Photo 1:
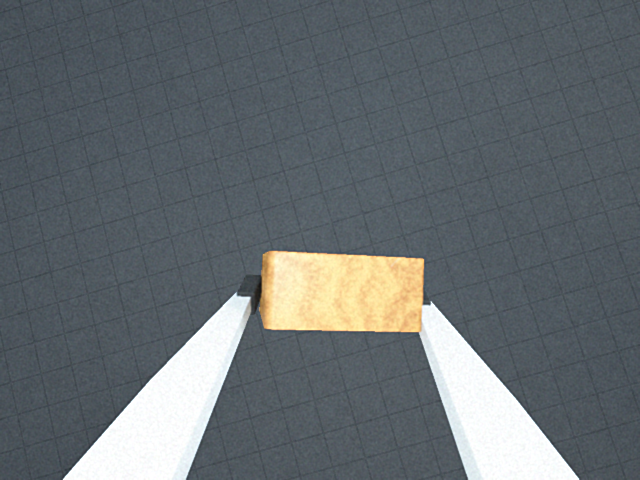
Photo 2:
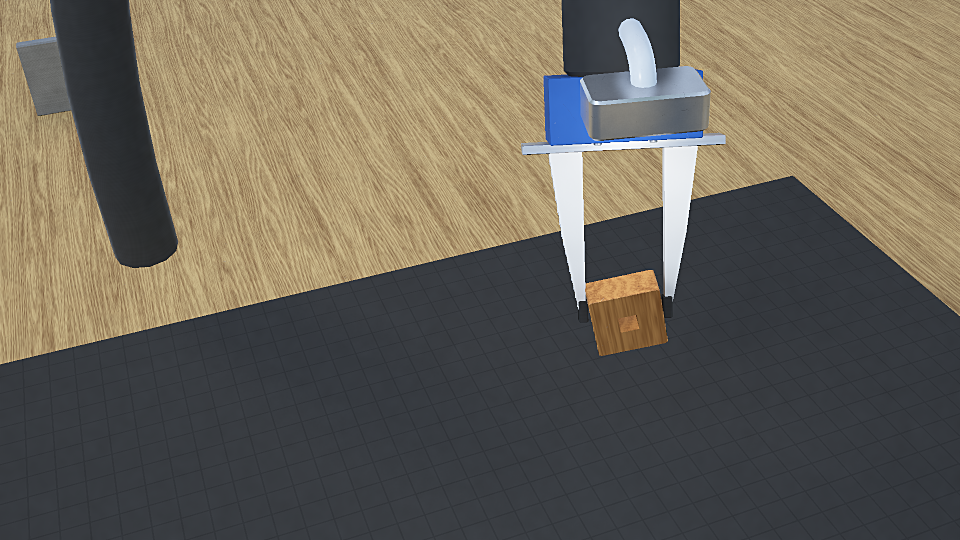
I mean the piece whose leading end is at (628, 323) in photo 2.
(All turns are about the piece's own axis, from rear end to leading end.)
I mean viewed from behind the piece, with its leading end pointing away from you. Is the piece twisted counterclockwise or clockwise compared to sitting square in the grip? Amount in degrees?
Clockwise, 11°

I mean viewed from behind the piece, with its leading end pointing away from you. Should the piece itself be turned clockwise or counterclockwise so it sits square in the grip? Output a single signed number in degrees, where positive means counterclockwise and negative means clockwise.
11

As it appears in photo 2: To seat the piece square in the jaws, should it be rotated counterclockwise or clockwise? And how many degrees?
Clockwise, 11°

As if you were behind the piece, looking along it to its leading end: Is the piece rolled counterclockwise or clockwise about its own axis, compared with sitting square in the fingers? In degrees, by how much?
Clockwise, 11°
